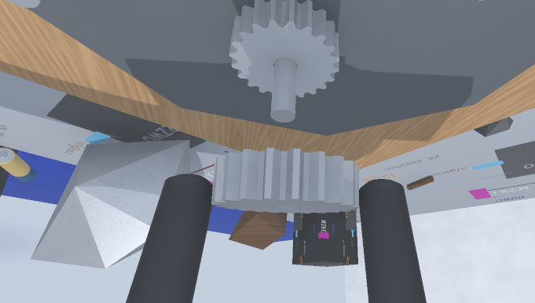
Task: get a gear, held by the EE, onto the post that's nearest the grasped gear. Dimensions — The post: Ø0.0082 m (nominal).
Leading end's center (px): (288, 168)
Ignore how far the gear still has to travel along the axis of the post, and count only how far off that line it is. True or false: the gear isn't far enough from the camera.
True
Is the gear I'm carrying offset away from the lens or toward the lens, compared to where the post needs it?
It's offset toward the lens.
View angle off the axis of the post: 58°
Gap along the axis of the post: 23.3 mm
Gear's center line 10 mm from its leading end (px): (287, 203)
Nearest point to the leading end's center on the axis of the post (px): (279, 180)
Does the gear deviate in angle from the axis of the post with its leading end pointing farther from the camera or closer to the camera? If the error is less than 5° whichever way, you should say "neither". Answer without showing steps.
Closer
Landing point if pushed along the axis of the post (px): (291, 98)
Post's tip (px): (282, 116)
